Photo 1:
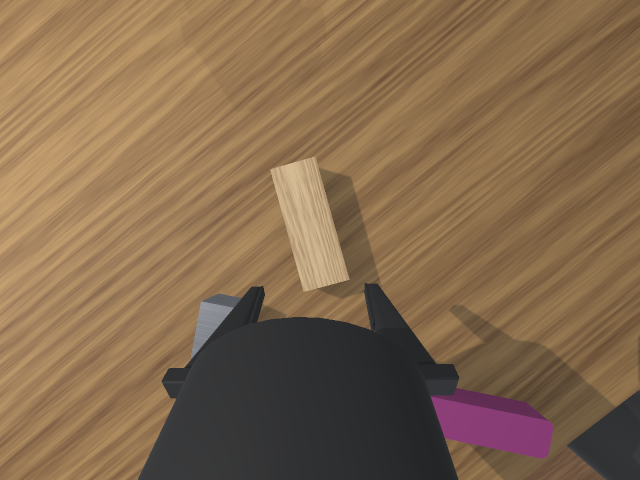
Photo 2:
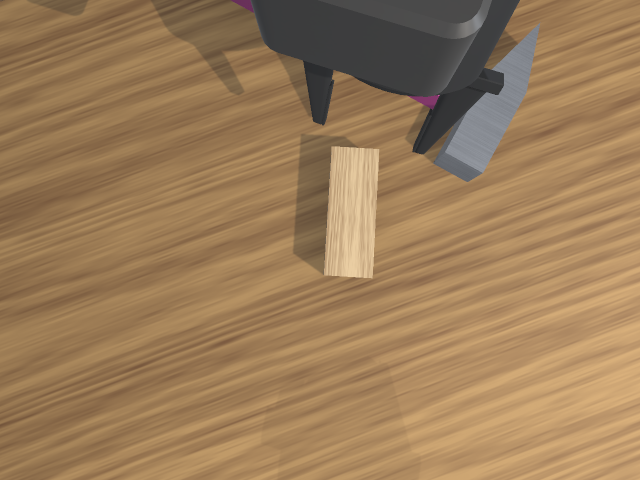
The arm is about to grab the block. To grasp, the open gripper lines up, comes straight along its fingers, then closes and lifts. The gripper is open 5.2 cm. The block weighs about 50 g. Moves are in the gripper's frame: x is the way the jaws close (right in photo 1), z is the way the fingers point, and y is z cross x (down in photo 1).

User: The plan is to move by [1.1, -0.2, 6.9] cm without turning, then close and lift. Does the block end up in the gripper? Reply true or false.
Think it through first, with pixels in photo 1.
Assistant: Open fingertips: [297, 226] and [368, 224]
Their height above the table: 1.7 cm
Way in: a finger hits the block at [294, 240].
Answer: false

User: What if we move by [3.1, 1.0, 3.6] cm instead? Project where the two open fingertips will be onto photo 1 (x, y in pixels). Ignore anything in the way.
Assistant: [324, 264] and [405, 262]

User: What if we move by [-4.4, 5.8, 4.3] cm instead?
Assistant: [229, 313] and [296, 311]
